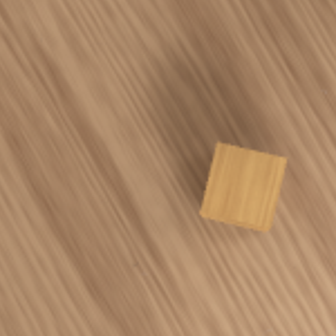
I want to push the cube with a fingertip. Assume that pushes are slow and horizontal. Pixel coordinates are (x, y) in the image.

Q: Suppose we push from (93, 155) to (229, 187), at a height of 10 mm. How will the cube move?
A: It slides along with almost no turn.
